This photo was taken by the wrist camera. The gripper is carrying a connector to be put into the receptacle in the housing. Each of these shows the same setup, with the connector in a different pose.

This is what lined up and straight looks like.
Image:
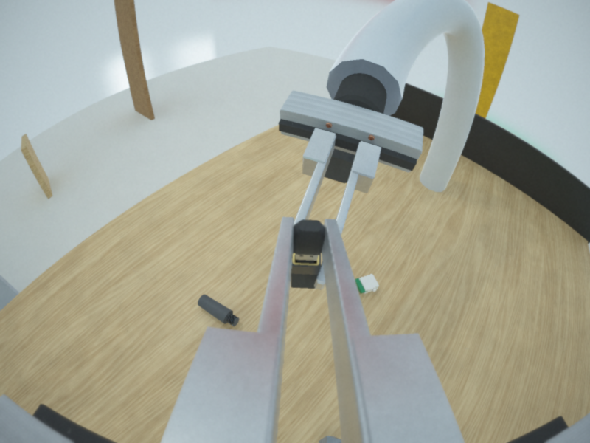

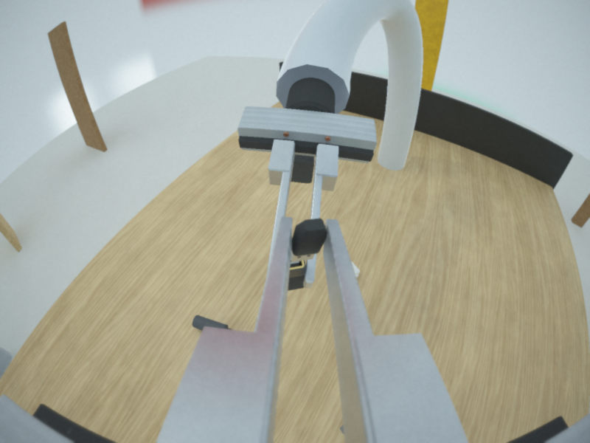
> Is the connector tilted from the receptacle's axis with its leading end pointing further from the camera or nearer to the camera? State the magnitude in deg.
Nearer, 2 degrees
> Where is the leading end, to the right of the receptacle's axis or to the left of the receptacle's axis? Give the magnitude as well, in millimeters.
Right, 5 mm
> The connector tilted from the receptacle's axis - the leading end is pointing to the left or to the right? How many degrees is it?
Left, 8 degrees
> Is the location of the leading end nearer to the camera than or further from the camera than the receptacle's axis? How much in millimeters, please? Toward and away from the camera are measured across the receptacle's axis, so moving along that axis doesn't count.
Nearer, 3 mm
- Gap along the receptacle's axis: 18 mm

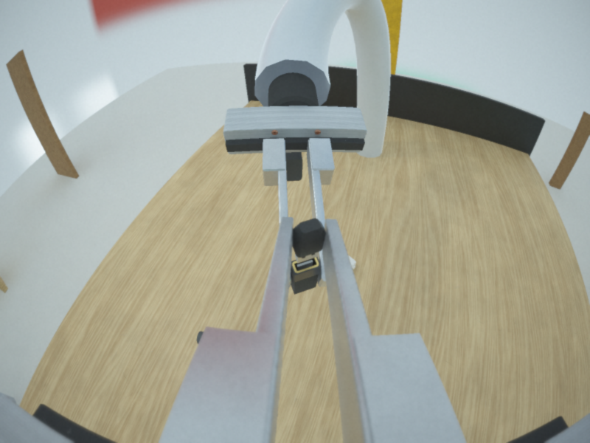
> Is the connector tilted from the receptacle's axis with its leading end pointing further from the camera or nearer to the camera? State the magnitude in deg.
0 degrees
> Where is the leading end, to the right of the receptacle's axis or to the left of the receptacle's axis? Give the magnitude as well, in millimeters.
0 mm
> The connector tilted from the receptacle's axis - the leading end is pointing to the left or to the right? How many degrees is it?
0 degrees
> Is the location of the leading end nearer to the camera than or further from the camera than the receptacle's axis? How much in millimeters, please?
0 mm
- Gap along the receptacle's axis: 11 mm

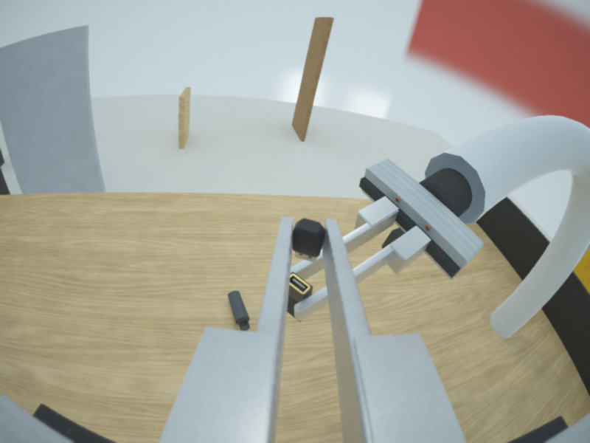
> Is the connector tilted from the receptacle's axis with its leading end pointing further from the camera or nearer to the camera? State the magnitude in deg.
Further, 12 degrees
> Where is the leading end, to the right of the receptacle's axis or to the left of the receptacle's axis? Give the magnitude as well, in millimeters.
Right, 3 mm
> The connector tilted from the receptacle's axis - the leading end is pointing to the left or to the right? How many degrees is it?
0 degrees
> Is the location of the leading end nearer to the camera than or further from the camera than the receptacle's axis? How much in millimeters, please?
Further, 4 mm
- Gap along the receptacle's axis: 24 mm

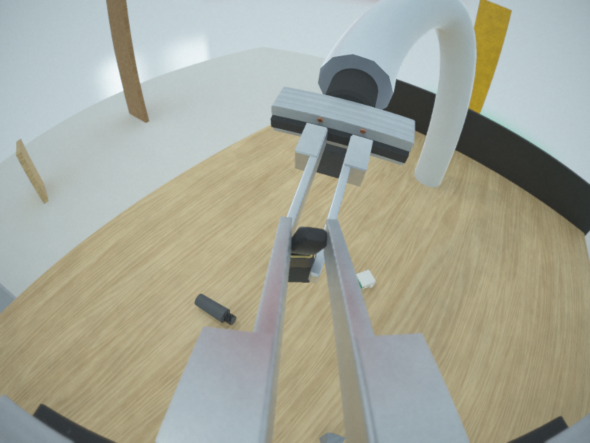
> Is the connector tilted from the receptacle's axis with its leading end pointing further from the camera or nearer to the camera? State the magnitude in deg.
Further, 12 degrees
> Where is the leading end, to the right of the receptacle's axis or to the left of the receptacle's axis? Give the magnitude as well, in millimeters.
0 mm
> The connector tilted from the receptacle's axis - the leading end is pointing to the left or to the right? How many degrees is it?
Left, 11 degrees
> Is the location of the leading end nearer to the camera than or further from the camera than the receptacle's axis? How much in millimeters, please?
0 mm
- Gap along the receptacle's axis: 2 mm

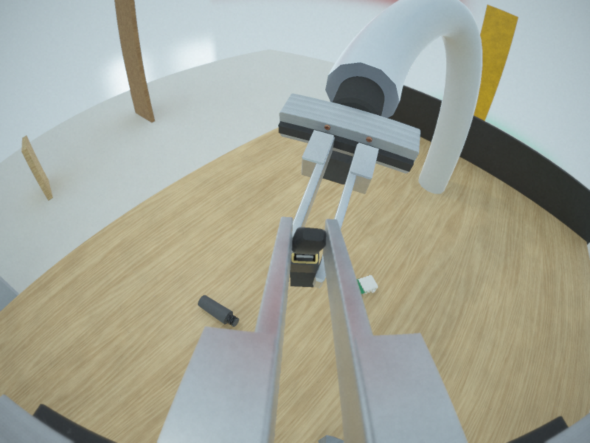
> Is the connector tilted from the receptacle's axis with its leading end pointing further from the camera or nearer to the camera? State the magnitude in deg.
Further, 13 degrees
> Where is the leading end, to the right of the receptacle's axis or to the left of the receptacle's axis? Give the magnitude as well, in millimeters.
Left, 2 mm
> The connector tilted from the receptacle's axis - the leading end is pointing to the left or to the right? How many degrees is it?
Left, 7 degrees
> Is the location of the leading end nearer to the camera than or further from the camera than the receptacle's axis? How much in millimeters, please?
Further, 1 mm
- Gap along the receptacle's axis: 6 mm

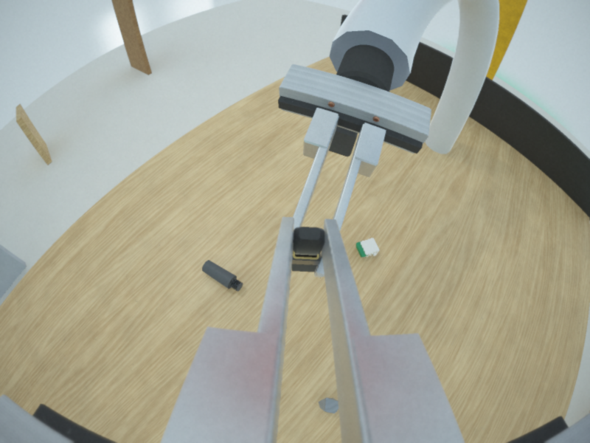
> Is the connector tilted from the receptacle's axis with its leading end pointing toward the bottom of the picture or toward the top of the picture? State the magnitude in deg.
0 degrees
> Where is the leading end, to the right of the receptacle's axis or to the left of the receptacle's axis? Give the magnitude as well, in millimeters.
0 mm
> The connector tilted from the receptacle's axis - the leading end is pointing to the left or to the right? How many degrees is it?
0 degrees
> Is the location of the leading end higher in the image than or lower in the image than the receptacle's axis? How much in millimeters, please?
0 mm
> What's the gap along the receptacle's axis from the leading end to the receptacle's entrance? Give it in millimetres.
Hard to tell when looking along the axis: probably 0 to 9 mm. A side view would help.

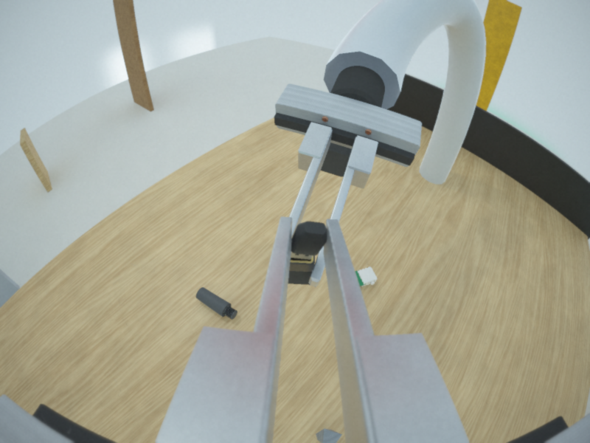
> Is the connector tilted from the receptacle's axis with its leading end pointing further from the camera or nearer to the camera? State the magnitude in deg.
0 degrees
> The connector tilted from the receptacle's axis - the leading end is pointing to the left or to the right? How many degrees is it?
Left, 10 degrees
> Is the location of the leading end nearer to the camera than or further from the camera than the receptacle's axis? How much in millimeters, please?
0 mm
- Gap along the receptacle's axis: 2 mm
